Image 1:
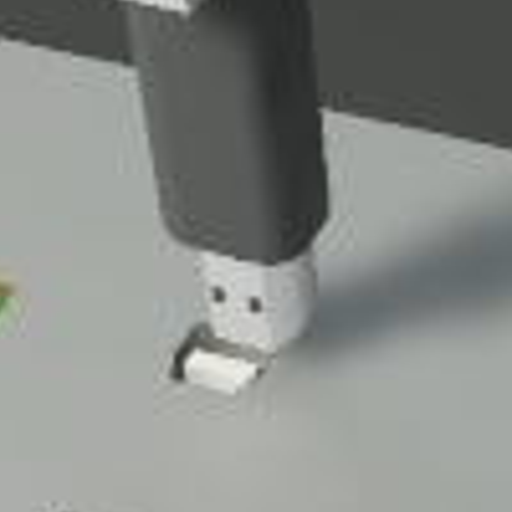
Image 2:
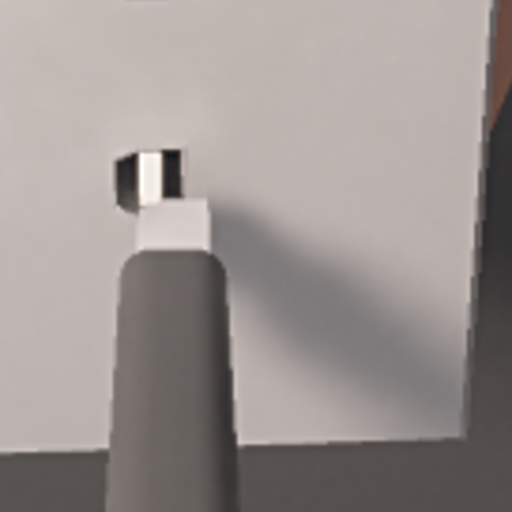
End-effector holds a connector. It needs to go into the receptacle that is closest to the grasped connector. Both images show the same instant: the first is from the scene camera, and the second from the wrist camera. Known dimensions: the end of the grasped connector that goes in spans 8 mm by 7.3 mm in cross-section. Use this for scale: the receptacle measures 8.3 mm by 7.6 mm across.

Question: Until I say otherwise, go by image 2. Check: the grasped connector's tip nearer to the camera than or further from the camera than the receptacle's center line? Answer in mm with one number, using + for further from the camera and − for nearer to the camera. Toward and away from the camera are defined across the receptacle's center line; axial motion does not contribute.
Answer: 3.6
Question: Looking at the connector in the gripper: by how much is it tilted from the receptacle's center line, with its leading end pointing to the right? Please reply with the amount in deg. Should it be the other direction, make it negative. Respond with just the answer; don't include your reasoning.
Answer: 3
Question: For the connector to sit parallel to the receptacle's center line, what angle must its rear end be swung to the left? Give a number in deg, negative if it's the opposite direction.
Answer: -3
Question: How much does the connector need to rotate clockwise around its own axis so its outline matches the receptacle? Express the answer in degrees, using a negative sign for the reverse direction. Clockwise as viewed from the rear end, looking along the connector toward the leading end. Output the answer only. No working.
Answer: 0
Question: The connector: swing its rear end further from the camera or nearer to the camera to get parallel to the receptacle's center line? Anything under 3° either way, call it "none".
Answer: none
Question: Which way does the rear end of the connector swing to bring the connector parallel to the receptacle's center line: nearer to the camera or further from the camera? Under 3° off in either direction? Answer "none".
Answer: none
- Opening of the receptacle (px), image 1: (220, 359)
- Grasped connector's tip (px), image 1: (261, 318)
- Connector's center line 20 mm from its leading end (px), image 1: (238, 147)
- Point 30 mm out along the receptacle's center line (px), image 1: (176, 88)
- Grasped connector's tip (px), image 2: (173, 230)
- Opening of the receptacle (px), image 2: (150, 182)
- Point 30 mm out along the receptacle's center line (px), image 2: (160, 362)
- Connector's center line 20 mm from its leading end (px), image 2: (173, 356)
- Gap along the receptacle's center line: 3.9 mm
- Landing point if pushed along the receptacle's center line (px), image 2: (171, 210)
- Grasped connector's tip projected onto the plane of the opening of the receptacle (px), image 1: (266, 351)
